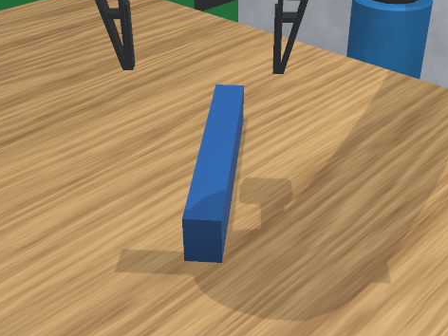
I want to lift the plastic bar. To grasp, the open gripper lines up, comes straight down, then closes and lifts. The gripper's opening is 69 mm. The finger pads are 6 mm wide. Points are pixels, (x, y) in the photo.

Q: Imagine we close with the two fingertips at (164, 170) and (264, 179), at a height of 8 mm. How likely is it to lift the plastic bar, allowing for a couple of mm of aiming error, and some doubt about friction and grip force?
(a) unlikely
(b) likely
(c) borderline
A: b
